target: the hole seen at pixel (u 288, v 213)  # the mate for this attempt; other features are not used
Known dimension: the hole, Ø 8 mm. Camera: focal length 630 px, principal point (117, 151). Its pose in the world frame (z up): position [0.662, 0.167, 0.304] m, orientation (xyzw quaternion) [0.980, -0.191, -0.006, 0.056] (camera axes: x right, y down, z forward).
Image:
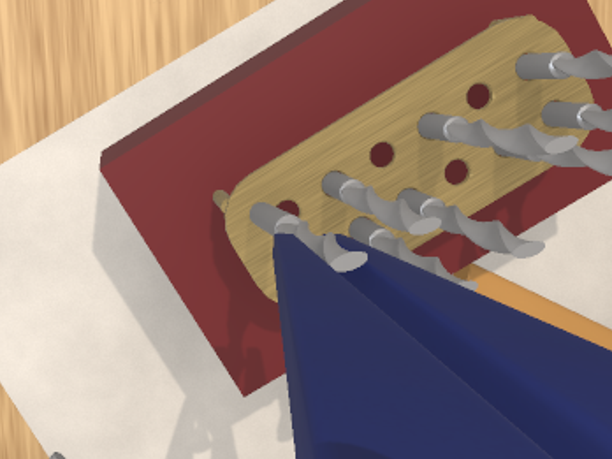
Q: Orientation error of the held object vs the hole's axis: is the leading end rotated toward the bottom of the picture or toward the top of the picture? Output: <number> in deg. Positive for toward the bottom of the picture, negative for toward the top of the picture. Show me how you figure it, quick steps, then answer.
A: Leading end at (261, 214)
50 mm back along its center line: (310, 240)
If it were straight, that would be at (312, 259)
The difference has a component of 19.1 px toward the top of the picture
At about 4.24 px/mm, that's 19.1 / 4.24 = 4.5 mm
Its back end leans asin(4.5 / 50) = 5° that way, so its leading end points toward the bottom of the picture
Final answer: 5

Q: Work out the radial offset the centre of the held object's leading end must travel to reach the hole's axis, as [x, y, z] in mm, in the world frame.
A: [7.9, -3.1, 0.0]

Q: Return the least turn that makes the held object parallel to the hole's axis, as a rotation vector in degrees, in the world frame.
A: [5, -1, 0]

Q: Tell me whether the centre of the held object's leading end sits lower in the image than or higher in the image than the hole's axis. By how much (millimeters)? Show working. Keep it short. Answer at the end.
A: Leading end at (261, 214), hole at (288, 213)
Gap along the axis ≈ 0.4 mm
Pushed straight in, it lands at (260, 213)
Its miss has a component of 0.4 px toward the bottom of the picture
Scale that way ≈ 3.17 px/mm
Offset = 0.4 / 3.17 = 0.1 mm
Final answer: lower, 0.1 mm

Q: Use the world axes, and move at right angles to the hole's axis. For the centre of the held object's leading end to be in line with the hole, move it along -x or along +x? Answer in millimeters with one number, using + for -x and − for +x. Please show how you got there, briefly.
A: Move right ≈ 8.5 mm, along [0.93, -0.38, 0.00]
Move toward the bottom of the picture ≈ -0.1 mm, along [-0.38, -0.93, 0.00]
x: 8.5 × 0.93 + -0.1 × -0.38 = 7.9 mm
Final answer: -7.9

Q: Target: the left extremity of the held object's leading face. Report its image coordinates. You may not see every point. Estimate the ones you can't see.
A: (251, 214)

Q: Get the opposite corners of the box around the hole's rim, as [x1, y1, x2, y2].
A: [275, 200, 300, 225]

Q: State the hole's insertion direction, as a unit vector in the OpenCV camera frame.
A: [-0.01, -0.11, 0.99]

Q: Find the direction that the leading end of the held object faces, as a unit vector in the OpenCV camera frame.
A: [0.00, -0.02, 1.00]
